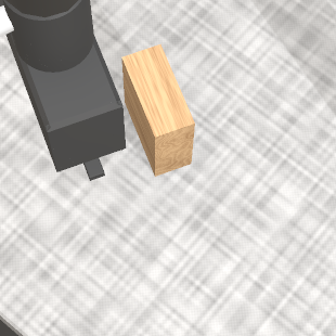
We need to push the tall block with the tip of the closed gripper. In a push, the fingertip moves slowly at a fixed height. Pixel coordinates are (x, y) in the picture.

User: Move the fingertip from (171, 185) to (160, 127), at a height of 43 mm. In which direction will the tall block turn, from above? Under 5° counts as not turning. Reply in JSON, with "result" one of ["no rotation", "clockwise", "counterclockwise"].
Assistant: {"result": "no rotation"}
